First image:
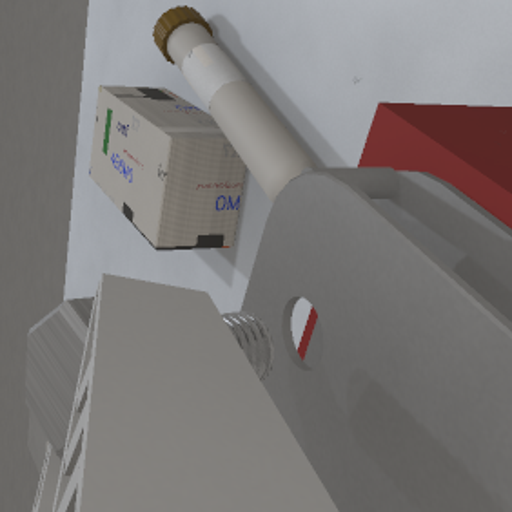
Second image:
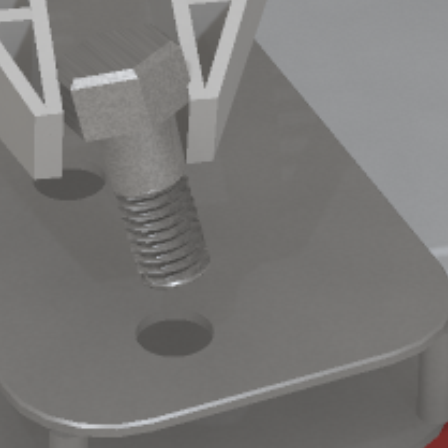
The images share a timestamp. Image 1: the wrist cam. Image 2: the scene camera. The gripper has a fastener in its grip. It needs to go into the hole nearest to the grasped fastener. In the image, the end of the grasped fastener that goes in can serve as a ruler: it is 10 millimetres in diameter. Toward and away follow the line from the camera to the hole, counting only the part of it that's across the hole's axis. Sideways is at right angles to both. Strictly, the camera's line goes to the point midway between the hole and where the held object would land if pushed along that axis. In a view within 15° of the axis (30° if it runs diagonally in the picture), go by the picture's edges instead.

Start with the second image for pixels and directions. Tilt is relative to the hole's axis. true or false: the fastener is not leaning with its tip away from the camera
true
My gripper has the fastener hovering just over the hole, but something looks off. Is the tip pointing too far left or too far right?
Too far right.
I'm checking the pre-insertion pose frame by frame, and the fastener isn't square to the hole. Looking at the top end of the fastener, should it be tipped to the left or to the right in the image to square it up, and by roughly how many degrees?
To the right, about 14.1°
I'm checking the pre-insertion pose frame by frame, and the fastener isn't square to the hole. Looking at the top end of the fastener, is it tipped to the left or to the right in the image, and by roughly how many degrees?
To the left, about 14.1°
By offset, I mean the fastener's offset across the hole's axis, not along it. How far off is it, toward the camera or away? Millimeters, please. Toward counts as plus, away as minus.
-1.1 mm
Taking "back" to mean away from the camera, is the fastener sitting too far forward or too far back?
too far back
